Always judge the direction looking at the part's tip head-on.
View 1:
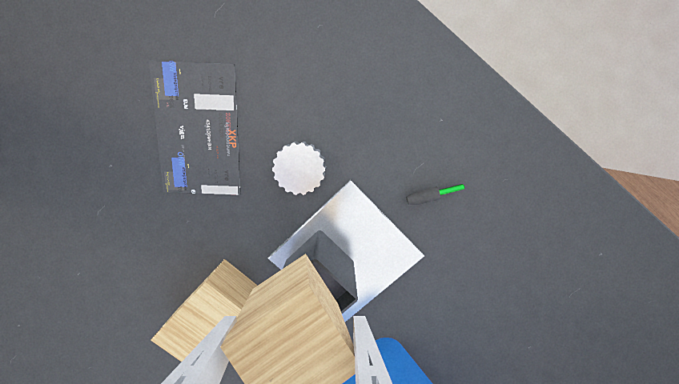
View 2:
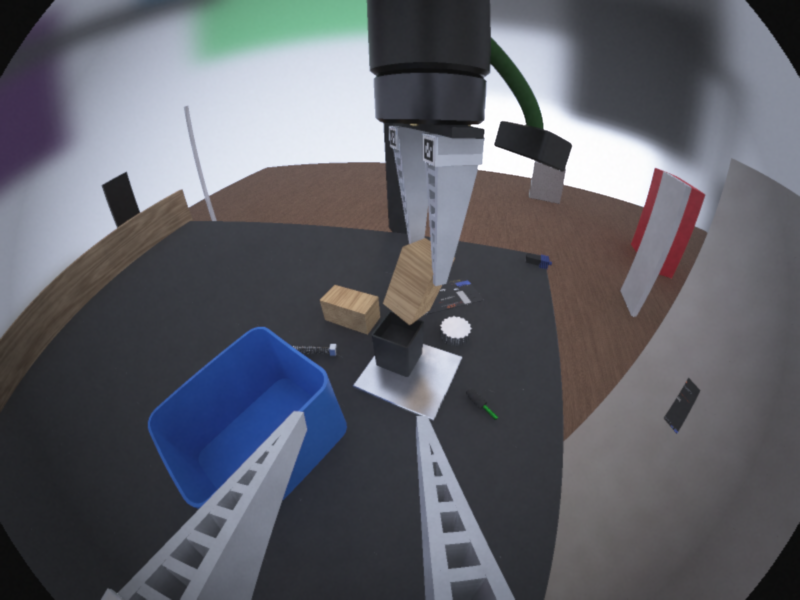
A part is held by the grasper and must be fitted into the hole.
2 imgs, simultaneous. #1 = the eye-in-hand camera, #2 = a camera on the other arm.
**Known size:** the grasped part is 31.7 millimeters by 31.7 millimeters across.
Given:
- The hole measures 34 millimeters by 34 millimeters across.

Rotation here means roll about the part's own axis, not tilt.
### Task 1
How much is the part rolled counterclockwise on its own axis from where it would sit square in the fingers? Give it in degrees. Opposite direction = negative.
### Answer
-33

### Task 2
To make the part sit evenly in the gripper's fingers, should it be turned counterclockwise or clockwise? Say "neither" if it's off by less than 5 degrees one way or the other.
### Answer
counterclockwise
